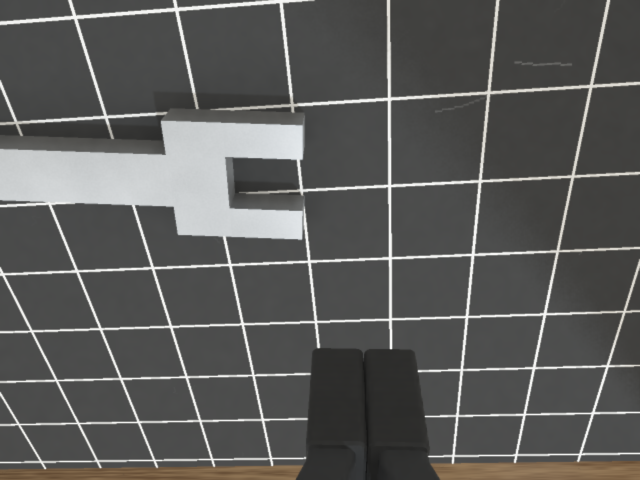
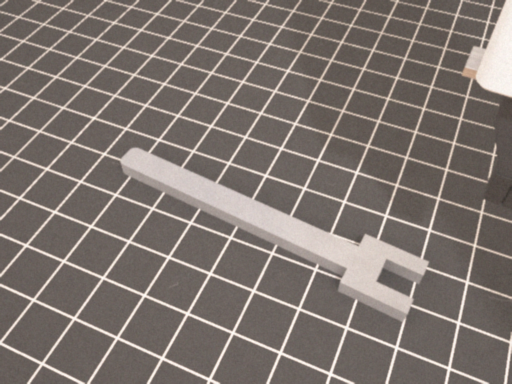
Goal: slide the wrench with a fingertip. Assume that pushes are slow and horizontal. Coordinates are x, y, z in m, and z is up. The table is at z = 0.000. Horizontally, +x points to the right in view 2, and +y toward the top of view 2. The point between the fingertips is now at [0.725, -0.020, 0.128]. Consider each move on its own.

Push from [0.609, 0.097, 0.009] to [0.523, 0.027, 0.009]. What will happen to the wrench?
It slides, and turns counterclockwise by about 25° (seen from above).

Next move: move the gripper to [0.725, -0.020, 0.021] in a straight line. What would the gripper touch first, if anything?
Nothing

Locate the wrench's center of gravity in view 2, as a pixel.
[271, 225]
